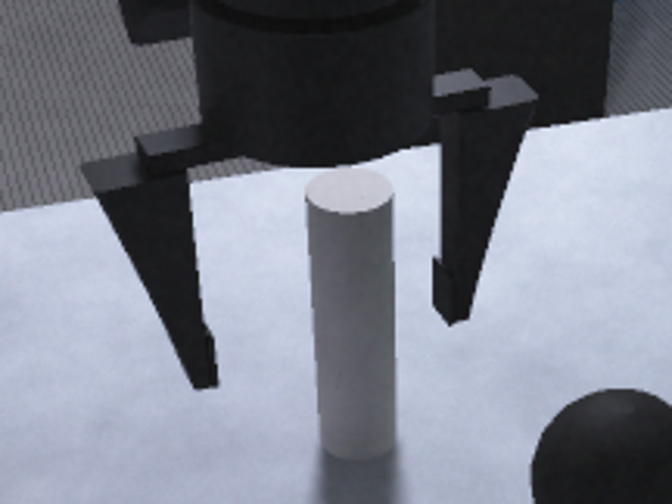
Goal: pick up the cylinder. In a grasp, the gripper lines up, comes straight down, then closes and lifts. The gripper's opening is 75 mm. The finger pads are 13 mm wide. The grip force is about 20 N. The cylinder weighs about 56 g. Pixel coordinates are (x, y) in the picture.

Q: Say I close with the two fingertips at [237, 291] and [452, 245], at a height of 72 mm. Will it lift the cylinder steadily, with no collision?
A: Yes
